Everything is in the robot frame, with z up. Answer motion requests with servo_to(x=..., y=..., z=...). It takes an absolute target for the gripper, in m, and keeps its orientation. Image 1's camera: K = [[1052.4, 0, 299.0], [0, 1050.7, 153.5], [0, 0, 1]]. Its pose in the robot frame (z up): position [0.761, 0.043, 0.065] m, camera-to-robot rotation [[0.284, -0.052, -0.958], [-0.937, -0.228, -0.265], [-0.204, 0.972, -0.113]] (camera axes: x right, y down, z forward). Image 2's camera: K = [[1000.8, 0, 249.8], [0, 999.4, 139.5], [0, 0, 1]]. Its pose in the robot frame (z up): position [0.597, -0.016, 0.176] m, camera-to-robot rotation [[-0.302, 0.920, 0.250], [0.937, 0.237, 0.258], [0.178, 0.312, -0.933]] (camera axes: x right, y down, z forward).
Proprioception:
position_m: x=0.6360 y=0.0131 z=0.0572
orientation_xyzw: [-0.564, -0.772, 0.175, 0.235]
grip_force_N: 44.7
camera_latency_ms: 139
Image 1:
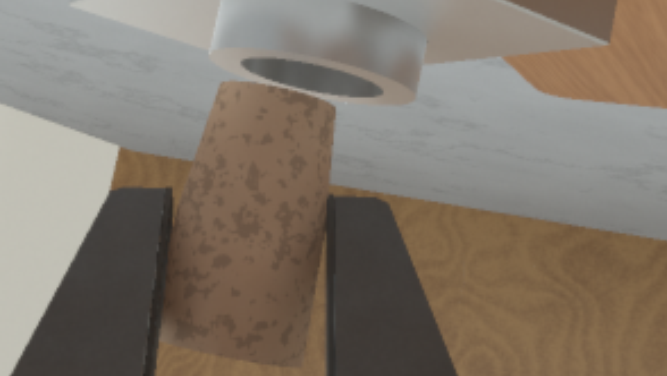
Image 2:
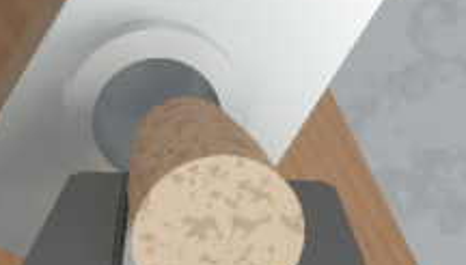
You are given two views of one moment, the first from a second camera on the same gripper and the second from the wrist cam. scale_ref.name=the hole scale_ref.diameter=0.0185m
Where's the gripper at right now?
x=0.6360 y=0.0131 z=0.0572
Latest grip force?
44.7 N
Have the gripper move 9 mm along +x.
servo_to(x=0.6450, y=0.0131, z=0.0572)
